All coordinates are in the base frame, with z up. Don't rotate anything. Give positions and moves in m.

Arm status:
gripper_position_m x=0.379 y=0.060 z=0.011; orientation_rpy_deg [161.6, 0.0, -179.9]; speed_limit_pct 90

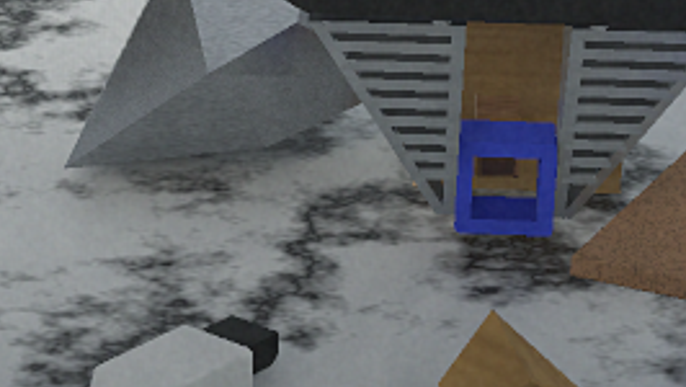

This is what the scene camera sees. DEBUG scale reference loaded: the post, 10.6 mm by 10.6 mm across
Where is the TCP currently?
x=0.379 y=0.060 z=0.011
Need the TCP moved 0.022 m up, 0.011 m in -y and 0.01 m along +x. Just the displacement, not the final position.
x=0.010 y=-0.011 z=0.022
